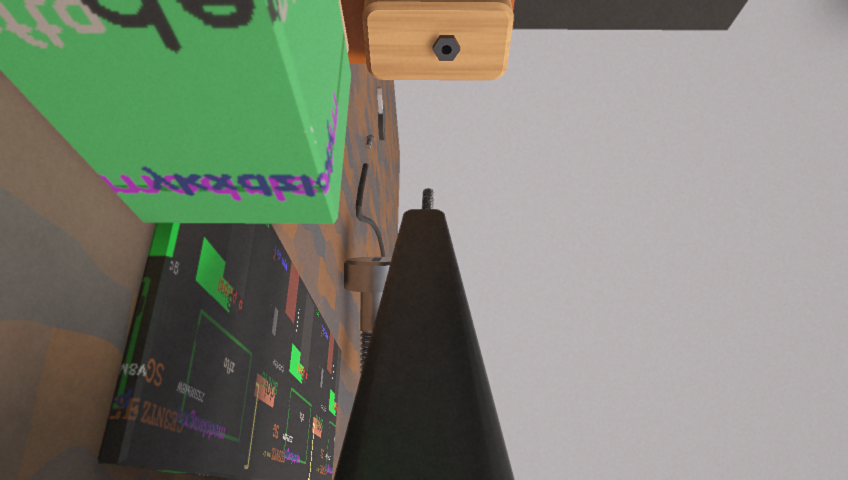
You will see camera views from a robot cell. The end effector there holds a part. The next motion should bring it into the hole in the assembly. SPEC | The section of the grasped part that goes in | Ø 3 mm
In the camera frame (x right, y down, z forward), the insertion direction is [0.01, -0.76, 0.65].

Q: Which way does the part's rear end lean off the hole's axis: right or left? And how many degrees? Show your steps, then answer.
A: Tip at (428, 191)
10 mm back along its center line: (426, 221)
If it were straight, that would be at (428, 221)
The difference has a component of 1.4 px left
At about 4.15 px/mm, that's 1.4 / 4.15 = 0.3 mm
Its rear end leans asin(0.3 / 10) = 2° that way, so its tip points right
Answer: 2 deg left
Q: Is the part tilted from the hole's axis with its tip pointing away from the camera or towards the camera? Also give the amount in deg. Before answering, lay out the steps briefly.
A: Tip at (428, 191)
10 mm back along its center line: (426, 221)
If it were straight, that would be at (428, 221)
The difference has a component of 0.4 px away from the camera
At about 2.79 px/mm, that's 0.4 / 2.79 = 0.1 mm
Its rear end leans asin(0.1 / 10) = 1° that way, so its tip points towards the camera
Answer: 1 deg towards
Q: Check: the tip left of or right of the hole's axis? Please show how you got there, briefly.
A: Tip at (428, 191), hole at (446, 49)
Gap along the axis ≈ 64.8 mm
Pushed straight in, it lands at (429, 52)
Its miss has a component of 17.2 px left
Scale that way ≈ 3.05 px/mm
Offset = 17.2 / 3.05 = 5.6 mm
Answer: Left
